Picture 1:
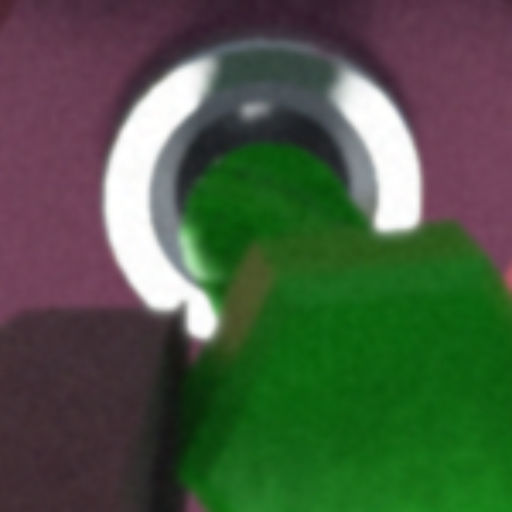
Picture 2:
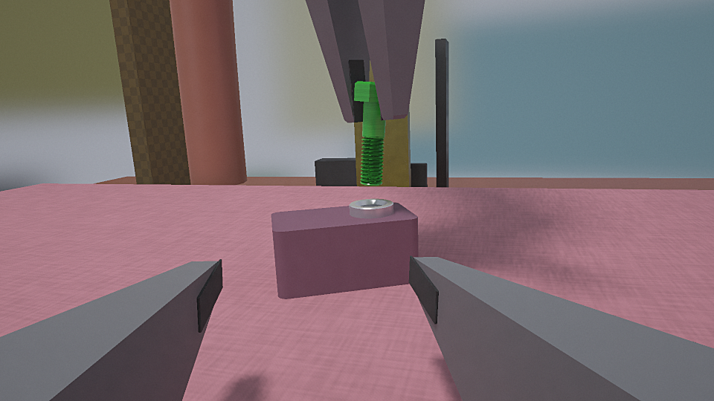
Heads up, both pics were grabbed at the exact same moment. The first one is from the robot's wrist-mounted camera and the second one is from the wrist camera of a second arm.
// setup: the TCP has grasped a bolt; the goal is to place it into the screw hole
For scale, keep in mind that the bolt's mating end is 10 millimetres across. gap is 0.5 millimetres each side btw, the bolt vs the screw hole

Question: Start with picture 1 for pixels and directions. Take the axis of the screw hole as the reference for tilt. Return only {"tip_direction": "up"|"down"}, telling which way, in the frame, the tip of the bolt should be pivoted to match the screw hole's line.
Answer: {"tip_direction": "up"}
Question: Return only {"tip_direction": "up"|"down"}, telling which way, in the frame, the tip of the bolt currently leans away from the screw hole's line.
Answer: {"tip_direction": "down"}
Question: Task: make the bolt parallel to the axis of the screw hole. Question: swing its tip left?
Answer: no
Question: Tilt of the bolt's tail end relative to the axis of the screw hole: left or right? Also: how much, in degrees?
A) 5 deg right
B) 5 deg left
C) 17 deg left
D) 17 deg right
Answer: A
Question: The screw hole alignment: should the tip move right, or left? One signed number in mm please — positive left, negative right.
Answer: -0.3
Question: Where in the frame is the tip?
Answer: (265, 224)
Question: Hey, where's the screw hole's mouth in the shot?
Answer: (264, 197)
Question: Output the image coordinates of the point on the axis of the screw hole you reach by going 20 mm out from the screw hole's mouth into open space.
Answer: (279, 291)
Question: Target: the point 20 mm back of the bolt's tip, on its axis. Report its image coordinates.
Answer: (315, 312)
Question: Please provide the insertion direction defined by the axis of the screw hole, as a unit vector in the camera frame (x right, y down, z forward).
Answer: [-0.16, -0.16, 0.97]
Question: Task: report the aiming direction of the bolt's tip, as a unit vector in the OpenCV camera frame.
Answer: [-0.25, -0.13, 0.96]
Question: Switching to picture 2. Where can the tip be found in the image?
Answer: (371, 183)
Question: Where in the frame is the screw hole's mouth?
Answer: (371, 203)
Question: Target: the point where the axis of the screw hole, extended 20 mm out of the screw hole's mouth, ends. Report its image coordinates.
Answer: (369, 158)
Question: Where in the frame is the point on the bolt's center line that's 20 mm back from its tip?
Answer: (373, 138)
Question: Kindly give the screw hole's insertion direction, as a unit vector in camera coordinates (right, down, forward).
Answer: [0.04, 0.98, 0.21]
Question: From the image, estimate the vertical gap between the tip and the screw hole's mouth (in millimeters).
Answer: 8.6
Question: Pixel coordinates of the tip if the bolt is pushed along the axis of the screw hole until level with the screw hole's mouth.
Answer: (372, 202)
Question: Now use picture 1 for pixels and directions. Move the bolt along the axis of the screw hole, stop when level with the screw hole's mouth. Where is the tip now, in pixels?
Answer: (259, 187)
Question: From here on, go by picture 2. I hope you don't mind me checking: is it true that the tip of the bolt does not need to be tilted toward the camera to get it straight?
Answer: No
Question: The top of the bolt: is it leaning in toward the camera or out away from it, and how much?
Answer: In toward the camera, 3 degrees
